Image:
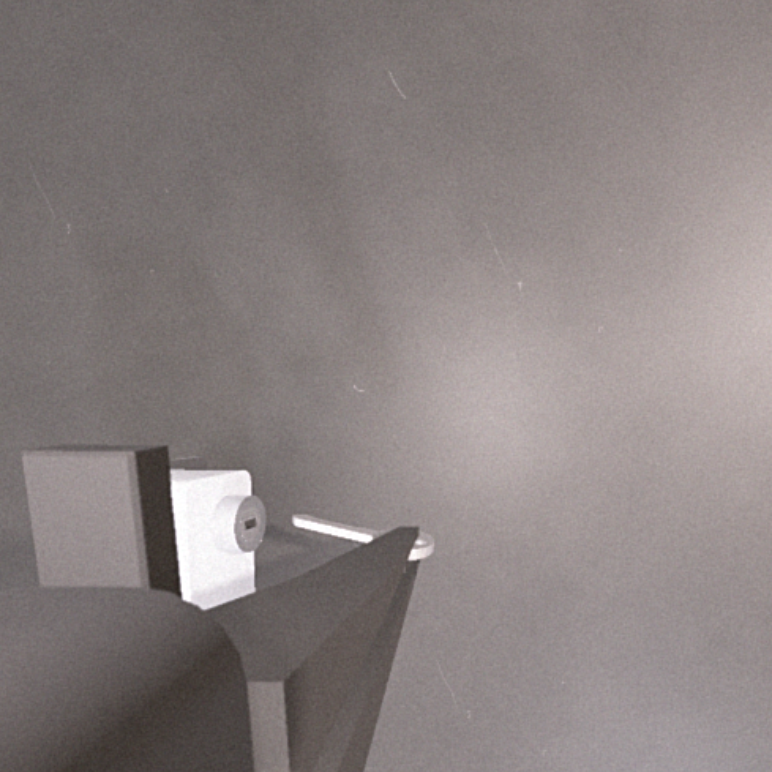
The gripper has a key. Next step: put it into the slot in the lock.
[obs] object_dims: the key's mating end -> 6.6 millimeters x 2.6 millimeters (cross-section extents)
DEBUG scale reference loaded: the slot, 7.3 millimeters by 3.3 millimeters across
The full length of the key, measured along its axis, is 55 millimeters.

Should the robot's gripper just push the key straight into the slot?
No. Swing the key's back end 11 degrees up in the image and 10 degrees away from the camera, pivoting on its tip. Roll it 4 degrees clockwise, as seen from its back end. Move the key 2.2 mm down in the image and 4.0 mm toward the camera. Then slide it straight in.
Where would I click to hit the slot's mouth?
[250, 523]
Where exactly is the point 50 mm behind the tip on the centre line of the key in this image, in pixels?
[417, 546]
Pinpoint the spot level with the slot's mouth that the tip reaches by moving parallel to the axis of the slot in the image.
[257, 517]
